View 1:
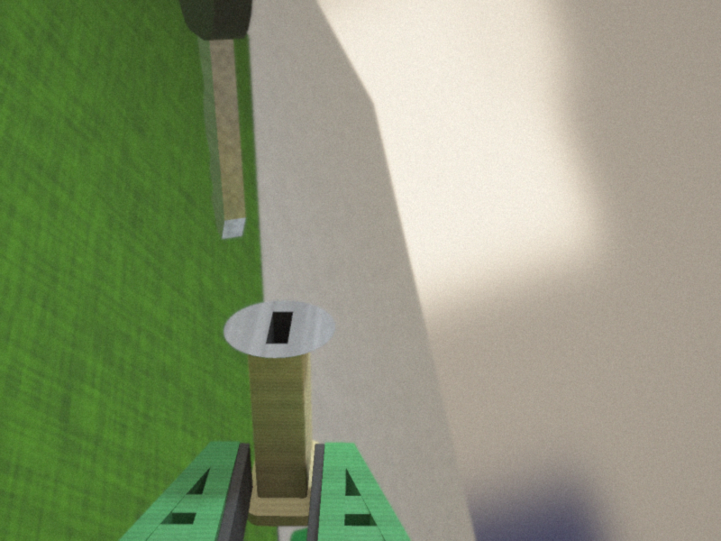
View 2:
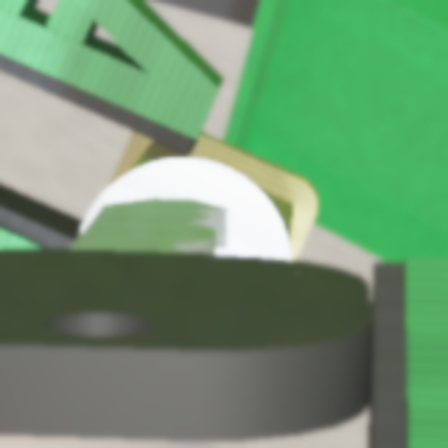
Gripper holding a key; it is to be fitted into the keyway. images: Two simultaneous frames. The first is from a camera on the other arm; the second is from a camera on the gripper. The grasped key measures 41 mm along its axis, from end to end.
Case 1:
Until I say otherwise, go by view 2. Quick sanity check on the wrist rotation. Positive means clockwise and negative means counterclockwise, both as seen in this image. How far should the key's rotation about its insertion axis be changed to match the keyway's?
22.1°

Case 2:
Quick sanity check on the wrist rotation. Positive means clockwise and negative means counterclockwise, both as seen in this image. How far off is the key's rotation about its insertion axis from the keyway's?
-22.1°

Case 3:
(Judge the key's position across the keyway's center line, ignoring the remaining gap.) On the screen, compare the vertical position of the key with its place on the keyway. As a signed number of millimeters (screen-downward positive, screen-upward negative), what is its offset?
-5 mm

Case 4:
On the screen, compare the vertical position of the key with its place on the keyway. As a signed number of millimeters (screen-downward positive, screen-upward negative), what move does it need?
+5 mm
